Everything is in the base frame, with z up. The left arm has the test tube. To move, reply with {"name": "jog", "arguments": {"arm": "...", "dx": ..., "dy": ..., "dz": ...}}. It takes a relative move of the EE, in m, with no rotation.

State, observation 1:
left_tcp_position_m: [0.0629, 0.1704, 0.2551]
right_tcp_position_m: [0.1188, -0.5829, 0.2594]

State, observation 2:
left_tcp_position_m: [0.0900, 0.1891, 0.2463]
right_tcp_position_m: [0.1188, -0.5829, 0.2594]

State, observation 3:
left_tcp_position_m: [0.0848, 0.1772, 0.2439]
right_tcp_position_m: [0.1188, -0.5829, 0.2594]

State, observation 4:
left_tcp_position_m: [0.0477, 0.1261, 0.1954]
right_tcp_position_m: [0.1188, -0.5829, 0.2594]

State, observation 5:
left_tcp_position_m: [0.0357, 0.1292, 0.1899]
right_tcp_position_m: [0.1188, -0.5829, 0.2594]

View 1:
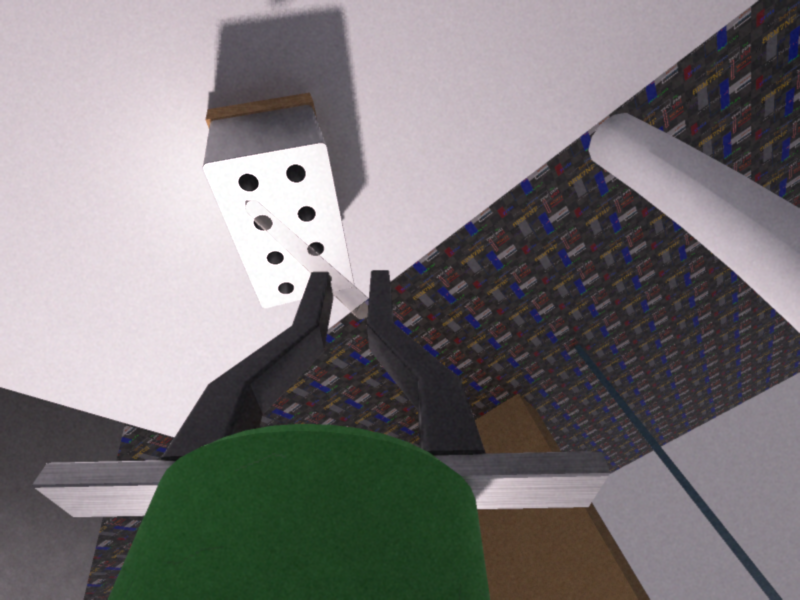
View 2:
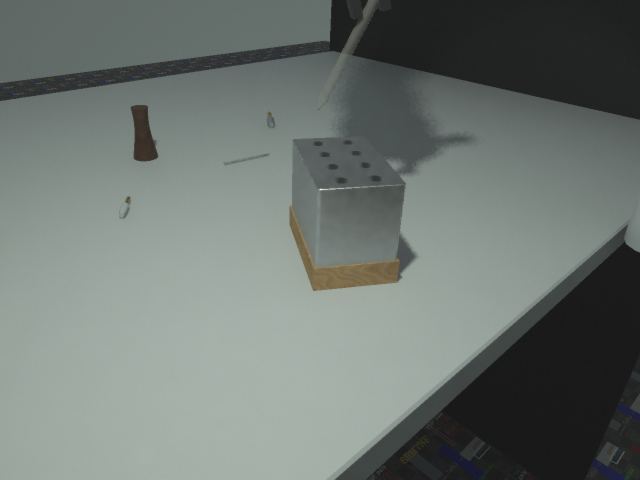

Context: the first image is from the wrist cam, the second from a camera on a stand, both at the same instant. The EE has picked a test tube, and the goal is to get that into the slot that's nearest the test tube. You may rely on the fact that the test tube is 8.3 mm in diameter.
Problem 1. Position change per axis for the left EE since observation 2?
[-0.0543, -0.0599, -0.0564]
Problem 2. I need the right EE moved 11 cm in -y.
{"name": "jog", "arguments": {"arm": "right", "dx": 0.0000, "dy": -0.1100, "dz": 0.0000}}
